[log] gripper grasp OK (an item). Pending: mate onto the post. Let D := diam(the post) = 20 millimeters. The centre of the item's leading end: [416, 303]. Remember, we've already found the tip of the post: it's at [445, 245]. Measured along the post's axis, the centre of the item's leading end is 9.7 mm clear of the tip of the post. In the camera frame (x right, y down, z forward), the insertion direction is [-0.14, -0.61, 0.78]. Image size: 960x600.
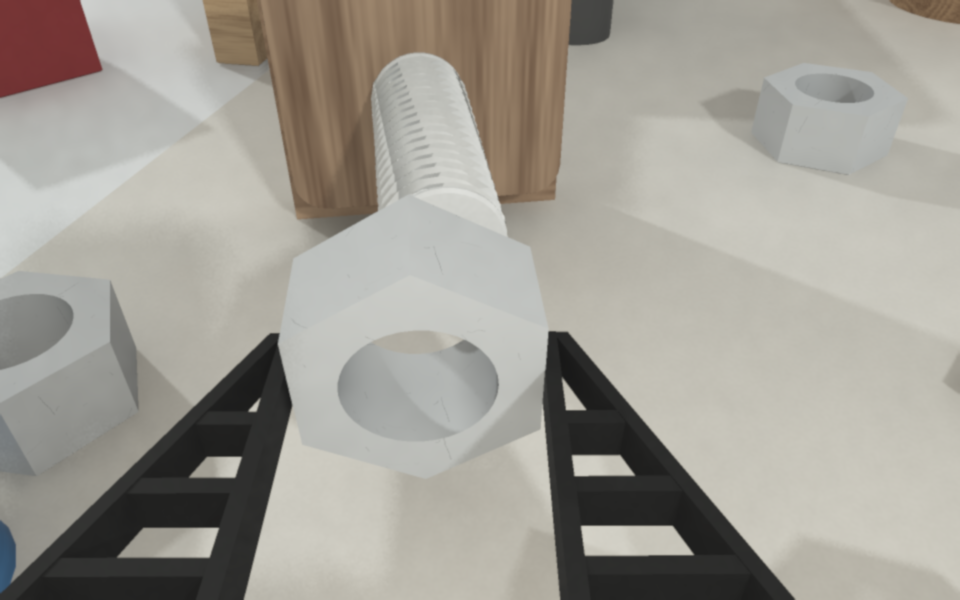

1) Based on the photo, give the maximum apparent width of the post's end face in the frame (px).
119 px

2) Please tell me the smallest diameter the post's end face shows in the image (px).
98 px

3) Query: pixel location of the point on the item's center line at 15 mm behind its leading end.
[418, 378]

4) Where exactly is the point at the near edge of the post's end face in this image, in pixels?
[439, 193]

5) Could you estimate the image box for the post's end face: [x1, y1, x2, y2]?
[386, 193, 504, 292]

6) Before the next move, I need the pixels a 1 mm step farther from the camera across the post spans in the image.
5.4

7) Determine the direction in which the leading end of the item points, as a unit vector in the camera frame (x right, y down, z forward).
[-0.08, -0.64, 0.76]

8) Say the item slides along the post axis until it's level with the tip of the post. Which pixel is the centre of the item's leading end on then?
[412, 264]

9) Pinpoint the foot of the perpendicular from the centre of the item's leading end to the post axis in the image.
[452, 283]

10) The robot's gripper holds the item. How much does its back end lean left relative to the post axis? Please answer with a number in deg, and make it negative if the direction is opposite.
3

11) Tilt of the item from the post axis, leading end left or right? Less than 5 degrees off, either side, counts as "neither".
neither

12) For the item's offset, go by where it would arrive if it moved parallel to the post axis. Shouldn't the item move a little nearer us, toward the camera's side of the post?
Yes

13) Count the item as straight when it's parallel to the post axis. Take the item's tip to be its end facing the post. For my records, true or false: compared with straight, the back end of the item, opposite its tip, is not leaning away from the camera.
False

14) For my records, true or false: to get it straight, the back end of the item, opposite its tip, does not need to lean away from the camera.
True
